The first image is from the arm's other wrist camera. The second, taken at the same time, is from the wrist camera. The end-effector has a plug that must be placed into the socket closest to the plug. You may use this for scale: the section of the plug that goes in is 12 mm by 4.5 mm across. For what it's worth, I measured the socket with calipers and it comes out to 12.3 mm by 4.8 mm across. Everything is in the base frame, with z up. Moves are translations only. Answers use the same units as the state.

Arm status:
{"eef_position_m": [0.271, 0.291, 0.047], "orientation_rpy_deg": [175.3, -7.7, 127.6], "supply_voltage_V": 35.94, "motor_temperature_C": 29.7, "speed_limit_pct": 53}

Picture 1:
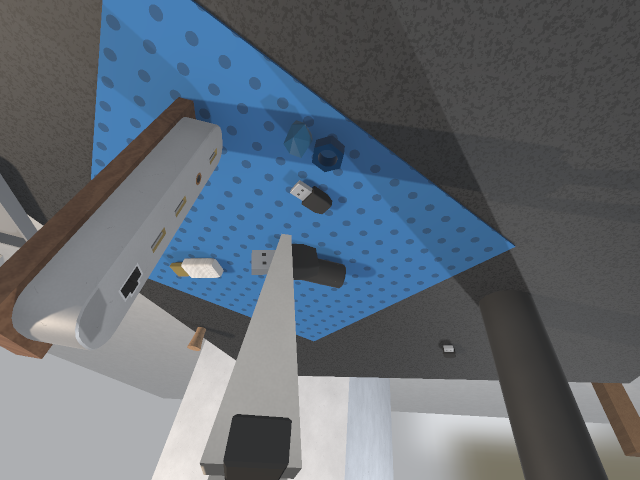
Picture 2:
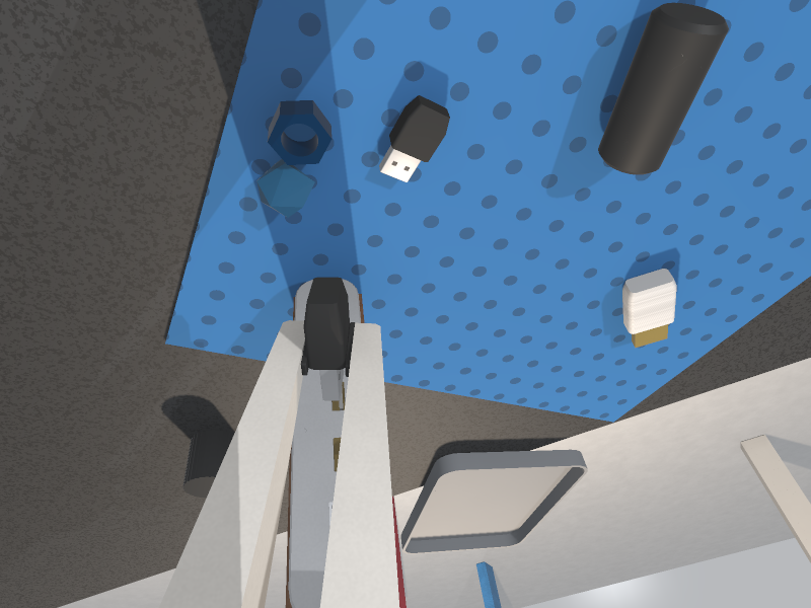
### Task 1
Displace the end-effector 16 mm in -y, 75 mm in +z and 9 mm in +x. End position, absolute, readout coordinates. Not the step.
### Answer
[0.280, 0.275, 0.122]

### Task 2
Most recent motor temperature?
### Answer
29.7 C
